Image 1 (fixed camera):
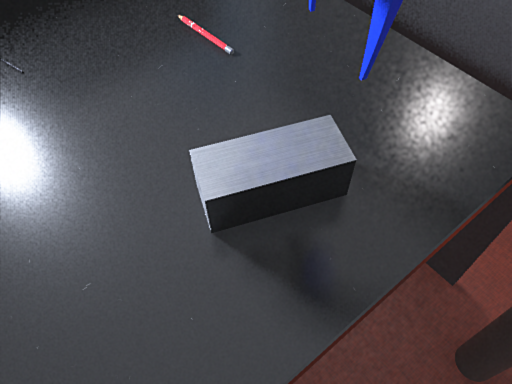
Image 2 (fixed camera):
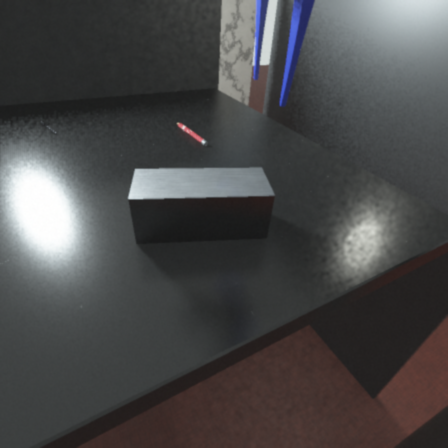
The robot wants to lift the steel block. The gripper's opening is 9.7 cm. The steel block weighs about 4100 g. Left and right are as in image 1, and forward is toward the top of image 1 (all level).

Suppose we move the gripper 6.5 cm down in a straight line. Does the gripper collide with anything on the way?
No.
